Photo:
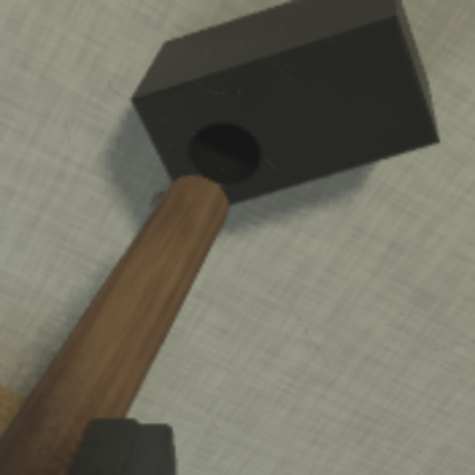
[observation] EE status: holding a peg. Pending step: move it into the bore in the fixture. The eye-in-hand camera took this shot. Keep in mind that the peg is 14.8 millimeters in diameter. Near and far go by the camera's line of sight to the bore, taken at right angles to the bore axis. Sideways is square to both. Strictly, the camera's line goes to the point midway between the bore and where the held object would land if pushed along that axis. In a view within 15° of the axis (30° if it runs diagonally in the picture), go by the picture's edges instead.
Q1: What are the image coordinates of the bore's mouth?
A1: [224, 155]
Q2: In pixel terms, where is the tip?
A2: [197, 202]
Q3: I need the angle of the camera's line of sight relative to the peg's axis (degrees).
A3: 36°
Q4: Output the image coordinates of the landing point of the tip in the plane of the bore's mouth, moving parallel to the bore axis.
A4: [217, 141]
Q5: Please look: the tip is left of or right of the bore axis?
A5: Left
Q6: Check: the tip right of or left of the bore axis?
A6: Left
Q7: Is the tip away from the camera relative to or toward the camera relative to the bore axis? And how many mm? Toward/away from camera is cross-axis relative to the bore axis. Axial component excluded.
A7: Toward, 3 mm
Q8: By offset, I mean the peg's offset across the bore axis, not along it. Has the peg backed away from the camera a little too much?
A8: No
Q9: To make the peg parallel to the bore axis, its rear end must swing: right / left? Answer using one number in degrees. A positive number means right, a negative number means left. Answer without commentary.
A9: 7
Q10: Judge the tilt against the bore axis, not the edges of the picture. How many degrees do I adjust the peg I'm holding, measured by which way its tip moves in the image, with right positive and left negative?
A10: -7°
